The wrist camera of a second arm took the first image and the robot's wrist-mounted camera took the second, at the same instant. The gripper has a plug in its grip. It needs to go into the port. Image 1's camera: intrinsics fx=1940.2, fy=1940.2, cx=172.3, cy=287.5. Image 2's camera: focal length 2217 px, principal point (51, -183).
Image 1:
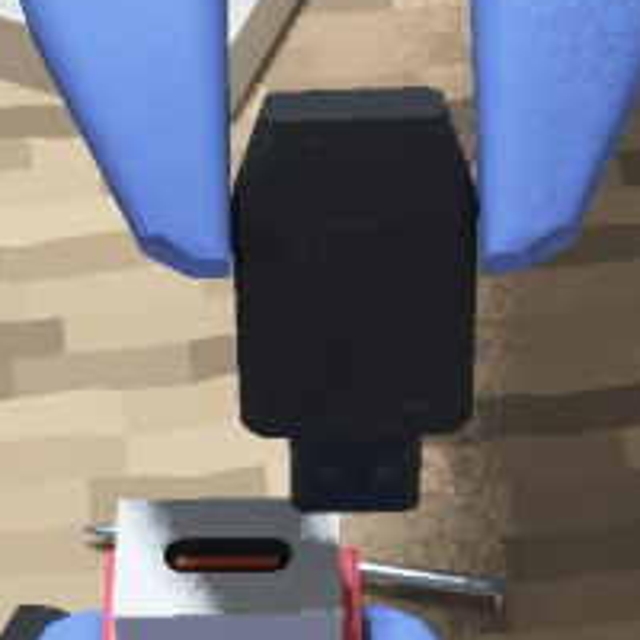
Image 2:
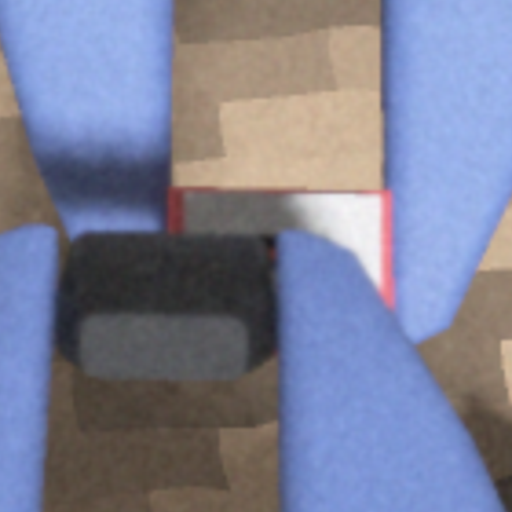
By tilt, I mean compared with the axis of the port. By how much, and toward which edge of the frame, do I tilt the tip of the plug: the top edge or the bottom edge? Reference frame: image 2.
19° toward the bottom edge
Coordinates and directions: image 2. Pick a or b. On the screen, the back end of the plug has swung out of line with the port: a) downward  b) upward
a
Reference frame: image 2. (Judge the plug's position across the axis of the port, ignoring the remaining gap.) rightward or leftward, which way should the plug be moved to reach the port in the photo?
rightward
